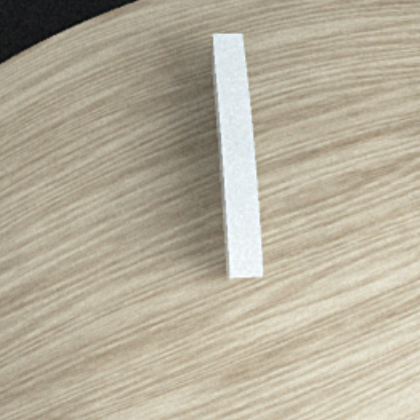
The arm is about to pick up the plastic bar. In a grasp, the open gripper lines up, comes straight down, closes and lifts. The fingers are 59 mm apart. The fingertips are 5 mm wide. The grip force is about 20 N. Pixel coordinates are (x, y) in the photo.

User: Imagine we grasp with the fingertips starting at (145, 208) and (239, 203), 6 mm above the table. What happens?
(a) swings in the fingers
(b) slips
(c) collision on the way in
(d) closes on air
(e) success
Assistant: c
